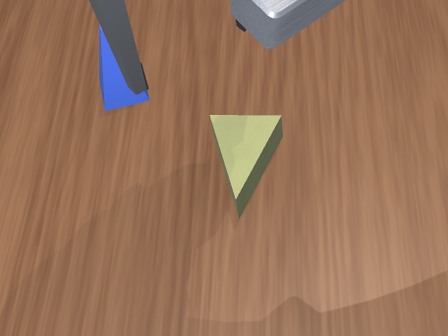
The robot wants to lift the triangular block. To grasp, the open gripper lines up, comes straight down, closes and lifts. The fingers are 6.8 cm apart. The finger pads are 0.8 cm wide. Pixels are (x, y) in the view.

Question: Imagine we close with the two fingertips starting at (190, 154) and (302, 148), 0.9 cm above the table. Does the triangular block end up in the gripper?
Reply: Yes
